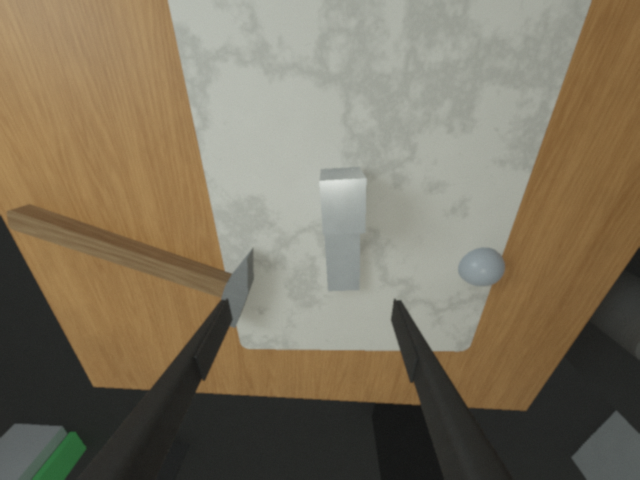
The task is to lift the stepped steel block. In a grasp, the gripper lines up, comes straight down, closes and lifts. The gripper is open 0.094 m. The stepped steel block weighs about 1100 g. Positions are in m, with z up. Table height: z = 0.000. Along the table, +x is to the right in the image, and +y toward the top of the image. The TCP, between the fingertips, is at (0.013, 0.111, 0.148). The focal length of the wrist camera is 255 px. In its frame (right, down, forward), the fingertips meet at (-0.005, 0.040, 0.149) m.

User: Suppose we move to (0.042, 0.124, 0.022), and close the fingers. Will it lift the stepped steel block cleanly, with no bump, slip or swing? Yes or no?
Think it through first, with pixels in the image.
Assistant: Open fingertips: (299, 213) and (393, 212)
Their height above the table: 0.022 m
Way in: clear.
The fingers overlap it by 0.030 m from their tips.
Width at the pads: 0.038 m
Once gripped, the pads press on it head-on.
Weight: about 1100 g
Center of mass: (342, 217), 0.005 m horizontally from the middle of where it's gripped
The pads can hold that.
Answer: Yes
